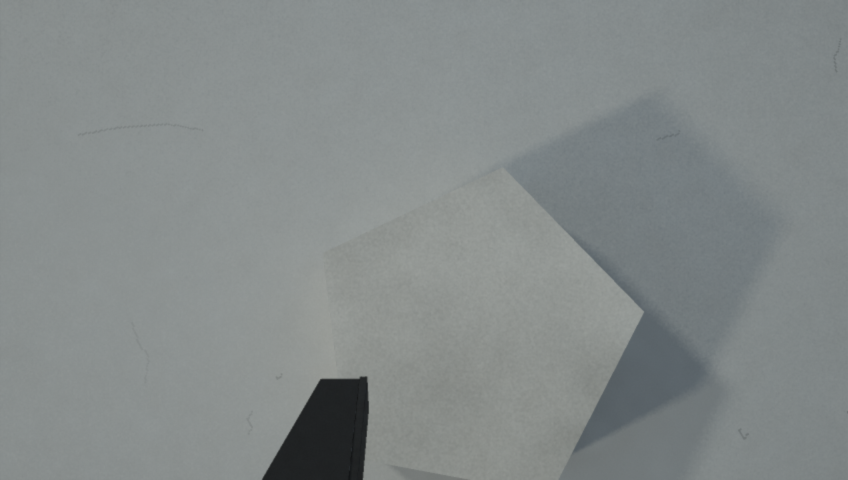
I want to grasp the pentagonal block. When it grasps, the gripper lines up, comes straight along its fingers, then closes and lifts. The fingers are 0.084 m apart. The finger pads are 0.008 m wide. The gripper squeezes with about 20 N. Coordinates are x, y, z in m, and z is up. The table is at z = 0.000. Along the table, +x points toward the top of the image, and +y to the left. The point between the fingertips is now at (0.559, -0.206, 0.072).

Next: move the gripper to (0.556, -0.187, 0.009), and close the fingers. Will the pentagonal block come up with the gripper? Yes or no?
Yes

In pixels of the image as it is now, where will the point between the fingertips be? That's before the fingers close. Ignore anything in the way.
(473, 375)

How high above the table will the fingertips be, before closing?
0.009 m

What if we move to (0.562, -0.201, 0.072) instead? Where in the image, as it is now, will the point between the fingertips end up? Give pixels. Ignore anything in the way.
(581, 378)

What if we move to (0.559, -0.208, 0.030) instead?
(574, 372)
